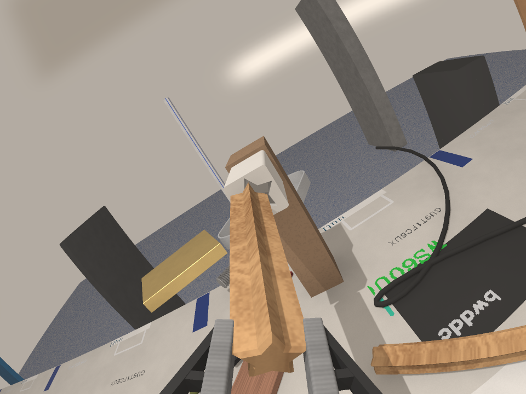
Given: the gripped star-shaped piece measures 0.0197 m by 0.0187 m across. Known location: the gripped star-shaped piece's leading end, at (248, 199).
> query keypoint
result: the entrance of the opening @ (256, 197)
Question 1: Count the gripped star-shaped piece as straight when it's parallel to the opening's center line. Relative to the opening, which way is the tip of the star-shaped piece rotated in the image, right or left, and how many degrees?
Left, 5.1 degrees
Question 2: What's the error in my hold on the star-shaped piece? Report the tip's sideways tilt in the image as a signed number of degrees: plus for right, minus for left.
-5.1°
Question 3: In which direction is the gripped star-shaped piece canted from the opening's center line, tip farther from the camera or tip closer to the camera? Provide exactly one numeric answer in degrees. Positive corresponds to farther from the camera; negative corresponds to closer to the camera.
-2.0
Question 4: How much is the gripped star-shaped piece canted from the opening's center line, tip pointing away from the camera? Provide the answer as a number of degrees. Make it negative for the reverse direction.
-2.0
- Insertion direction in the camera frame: [-0.01, -0.36, 0.93]
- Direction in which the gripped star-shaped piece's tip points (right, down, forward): [-0.10, -0.40, 0.91]
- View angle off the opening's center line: 20.4°
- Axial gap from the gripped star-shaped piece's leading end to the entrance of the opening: 4.0 mm
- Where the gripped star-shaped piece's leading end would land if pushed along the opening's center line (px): (249, 196)
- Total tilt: 5.4°
